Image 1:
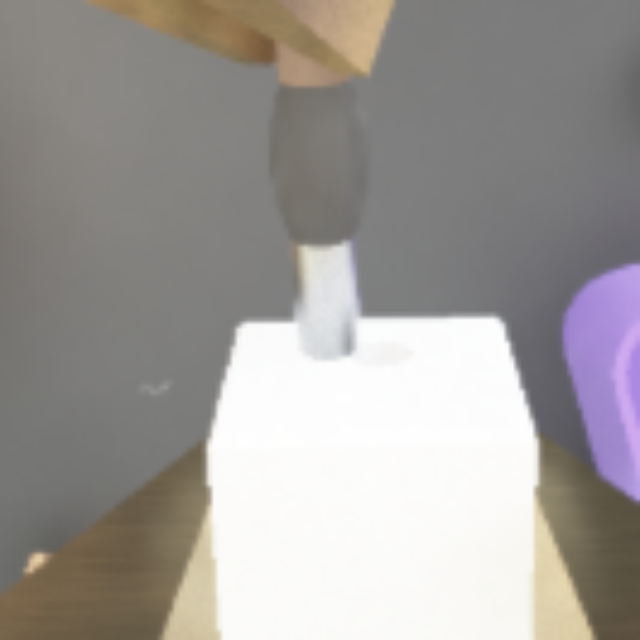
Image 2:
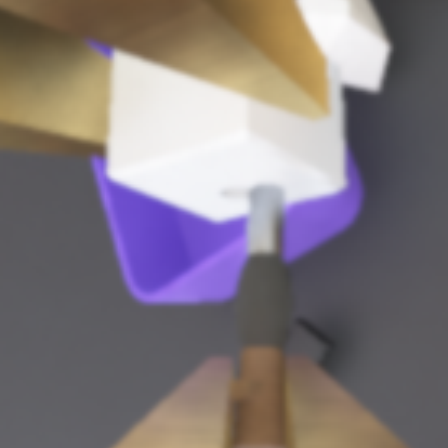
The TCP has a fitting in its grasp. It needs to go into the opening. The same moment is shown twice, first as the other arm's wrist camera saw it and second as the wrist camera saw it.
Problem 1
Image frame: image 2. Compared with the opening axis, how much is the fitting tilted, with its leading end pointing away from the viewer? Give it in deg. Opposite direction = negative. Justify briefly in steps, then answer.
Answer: If it were straight, the fitting would be seen about 69° from end-on
It's seen about 65° from end-on
Its tail end leans 69 - 65 = 4° toward the viewer, so its leading end points away from the viewer
Answer: 4

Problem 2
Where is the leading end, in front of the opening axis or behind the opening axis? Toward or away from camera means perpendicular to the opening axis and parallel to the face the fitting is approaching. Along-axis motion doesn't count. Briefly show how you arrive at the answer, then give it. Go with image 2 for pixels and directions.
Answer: Image 2: leading end at [267, 190], opening at [239, 193]
Image 1: leading end at [328, 347], opening at [380, 353]
Let g be the gap along the axis, d the offset away from image 2's camera, and s the offset to the right in image 2
s ≈ 5.2 mm
In image 2 it looks -0.5 mm out along the axis: 0.94 g + 0.35 d - 0.01 s = -0.5
In image 1 it looks -5.7 mm across the axis (right is positive): 0.58 d - 0.81 s = -5.7
Solving: g = 0.5 mm, d = -2.6 mm
Answer: in front

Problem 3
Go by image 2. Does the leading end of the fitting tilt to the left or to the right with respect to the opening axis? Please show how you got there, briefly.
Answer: Leading end at [267, 190]
30 mm back along its center line: [262, 349]
If it were straight, that would be at [269, 352]
The difference has a component of 6.7 px to the left
At about 5.78 px/mm, that's 6.7 / 5.78 = 1.2 mm
Its tail end leans asin(1.2 / 30) = 2° that way, so its leading end points to the right
Answer: right
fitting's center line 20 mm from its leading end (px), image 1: [320, 175]
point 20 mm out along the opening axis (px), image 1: [377, 176]
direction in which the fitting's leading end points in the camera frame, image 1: [0.03, 0.92, 0.39]
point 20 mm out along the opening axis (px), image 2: [239, 297]
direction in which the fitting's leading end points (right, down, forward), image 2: [0.02, -0.93, 0.36]
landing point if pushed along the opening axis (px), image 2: [267, 188]
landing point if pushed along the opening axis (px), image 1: [328, 350]
